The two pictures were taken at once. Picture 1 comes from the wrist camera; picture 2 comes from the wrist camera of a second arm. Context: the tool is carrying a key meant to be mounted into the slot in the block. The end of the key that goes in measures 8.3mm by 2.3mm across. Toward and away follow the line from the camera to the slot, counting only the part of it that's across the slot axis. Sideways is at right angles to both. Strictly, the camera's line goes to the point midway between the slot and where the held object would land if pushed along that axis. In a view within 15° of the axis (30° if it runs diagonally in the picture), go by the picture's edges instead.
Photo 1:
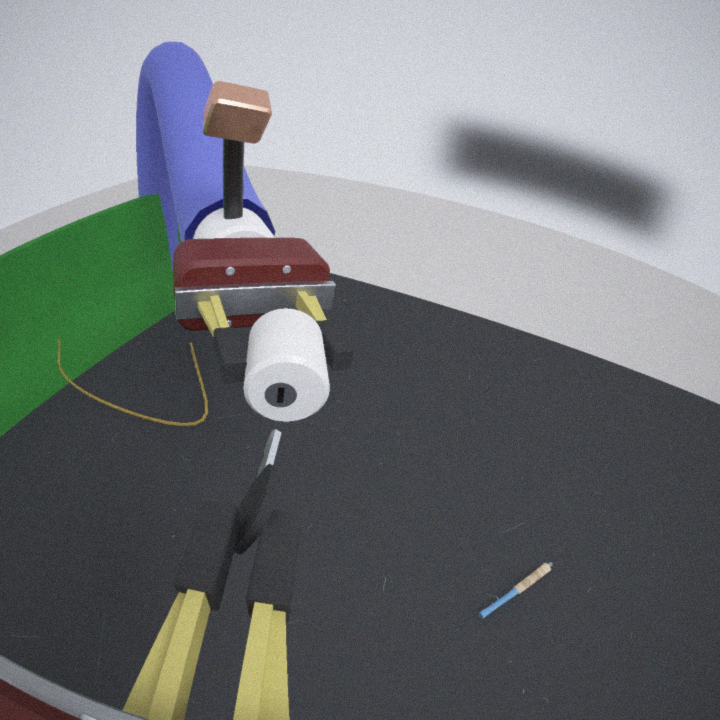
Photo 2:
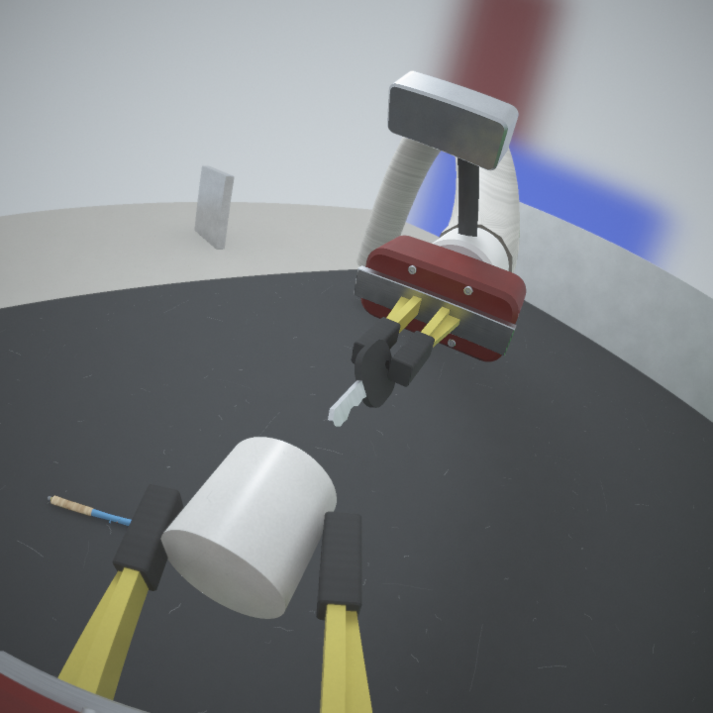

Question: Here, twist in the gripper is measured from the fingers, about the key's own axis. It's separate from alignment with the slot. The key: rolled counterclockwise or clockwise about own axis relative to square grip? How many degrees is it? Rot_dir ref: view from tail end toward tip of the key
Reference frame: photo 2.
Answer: 27 degrees clockwise
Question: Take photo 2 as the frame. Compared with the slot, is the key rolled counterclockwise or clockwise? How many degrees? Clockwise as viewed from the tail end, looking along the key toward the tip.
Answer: 23 degrees clockwise
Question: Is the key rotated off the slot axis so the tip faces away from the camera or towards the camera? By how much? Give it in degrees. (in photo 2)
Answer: 9 degrees away
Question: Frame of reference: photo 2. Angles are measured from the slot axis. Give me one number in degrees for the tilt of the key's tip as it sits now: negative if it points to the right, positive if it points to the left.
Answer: +9°
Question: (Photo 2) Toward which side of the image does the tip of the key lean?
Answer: Left
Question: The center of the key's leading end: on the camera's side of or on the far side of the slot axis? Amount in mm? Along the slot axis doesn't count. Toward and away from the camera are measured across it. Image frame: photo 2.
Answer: 7.0 mm to the camera's side
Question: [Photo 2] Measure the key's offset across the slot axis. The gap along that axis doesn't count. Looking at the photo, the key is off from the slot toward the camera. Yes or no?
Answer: Yes
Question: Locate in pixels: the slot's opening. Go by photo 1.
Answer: [280, 395]
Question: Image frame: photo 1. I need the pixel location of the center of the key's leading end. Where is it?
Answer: [274, 432]
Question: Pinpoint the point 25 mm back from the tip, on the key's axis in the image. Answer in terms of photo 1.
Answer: [261, 480]
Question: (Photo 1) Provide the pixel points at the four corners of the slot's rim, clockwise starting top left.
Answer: [278, 387], [284, 387], [283, 403], [276, 402]
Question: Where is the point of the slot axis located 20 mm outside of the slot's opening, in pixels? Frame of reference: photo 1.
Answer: [281, 428]
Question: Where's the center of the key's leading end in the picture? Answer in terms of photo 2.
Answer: [331, 423]
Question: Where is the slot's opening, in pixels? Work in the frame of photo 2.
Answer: [291, 485]
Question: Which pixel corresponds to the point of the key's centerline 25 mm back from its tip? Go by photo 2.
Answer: [363, 387]
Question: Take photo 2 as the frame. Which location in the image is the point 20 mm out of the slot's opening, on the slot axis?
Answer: [313, 448]
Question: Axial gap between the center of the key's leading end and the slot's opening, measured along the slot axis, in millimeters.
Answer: 29.0 mm
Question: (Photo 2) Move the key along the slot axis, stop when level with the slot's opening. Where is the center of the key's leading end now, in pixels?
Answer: [299, 474]
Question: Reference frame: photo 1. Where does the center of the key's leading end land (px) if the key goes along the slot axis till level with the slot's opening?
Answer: [274, 383]
